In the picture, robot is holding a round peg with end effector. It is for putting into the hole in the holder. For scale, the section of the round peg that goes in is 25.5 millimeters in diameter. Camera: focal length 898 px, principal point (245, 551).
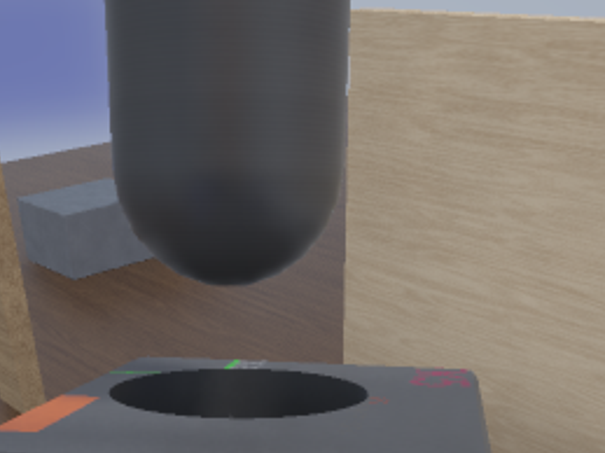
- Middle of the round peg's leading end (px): (228, 284)
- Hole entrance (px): (238, 390)
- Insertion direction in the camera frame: [-0.01, 0.93, 0.36]
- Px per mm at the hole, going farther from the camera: 1.6
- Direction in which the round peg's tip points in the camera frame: [0.00, 0.93, 0.36]
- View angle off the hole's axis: 79°
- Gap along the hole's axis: 12.3 mm
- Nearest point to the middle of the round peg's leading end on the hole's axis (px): (239, 284)
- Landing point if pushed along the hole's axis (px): (228, 390)
